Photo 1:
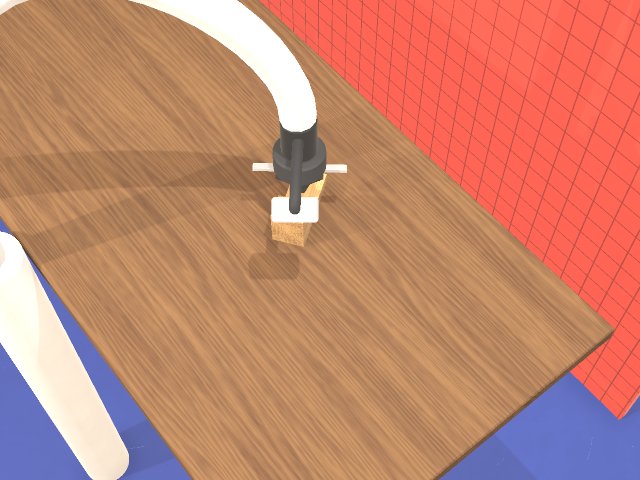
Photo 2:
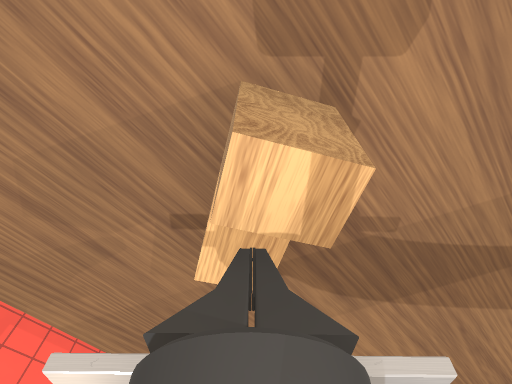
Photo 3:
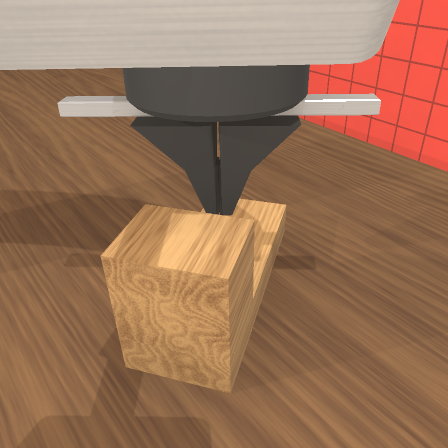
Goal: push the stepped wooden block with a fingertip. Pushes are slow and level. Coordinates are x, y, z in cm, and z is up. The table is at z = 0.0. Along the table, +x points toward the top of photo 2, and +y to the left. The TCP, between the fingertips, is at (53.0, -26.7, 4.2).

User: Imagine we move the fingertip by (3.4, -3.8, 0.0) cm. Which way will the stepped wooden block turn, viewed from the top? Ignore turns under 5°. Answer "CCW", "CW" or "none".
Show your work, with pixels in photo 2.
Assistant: The push goes from (252, 254) to (352, 188).
In photo 2, it goes mostly right.
The center of mass is at (264, 192). Projected to the push's height, it's at (266, 222).
The push's line passes below the center of mass.
Pushing right, below the center of mass, turns it counterclockwise.
Answer: CCW

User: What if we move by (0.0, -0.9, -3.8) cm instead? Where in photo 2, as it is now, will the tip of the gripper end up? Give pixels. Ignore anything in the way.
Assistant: (269, 203)

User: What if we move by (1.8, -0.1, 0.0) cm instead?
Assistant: (255, 222)

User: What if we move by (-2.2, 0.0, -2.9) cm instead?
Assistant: (253, 243)
